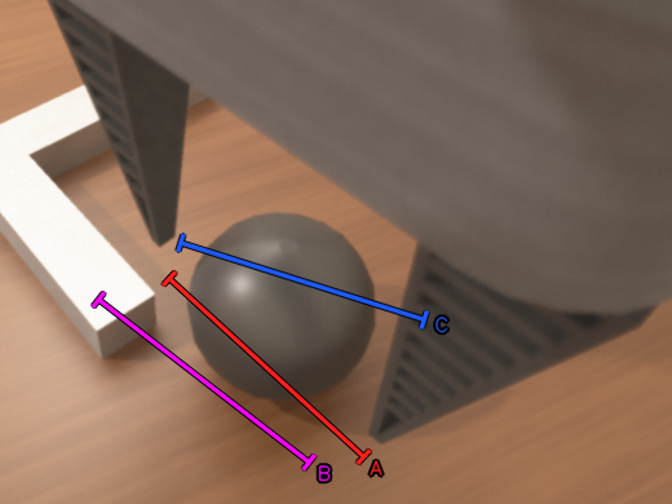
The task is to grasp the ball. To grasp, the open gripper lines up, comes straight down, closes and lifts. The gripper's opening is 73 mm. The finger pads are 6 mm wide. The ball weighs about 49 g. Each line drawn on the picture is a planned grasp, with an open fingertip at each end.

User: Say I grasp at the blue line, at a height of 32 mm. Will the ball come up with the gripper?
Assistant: Yes.
